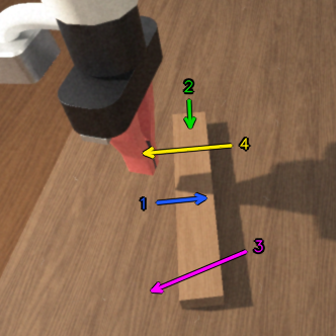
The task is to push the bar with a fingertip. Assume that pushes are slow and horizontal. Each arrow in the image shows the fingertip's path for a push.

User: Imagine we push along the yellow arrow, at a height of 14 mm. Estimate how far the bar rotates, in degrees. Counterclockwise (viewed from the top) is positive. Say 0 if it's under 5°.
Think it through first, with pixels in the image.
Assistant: The push goes from (230, 145) to (144, 153).
In the image, it goes mostly left.
The center of mass is at (195, 197).
The push's line passes above the center of mass.
Pushing left, above the center of mass, turns it counterclockwise.
Answer: 36
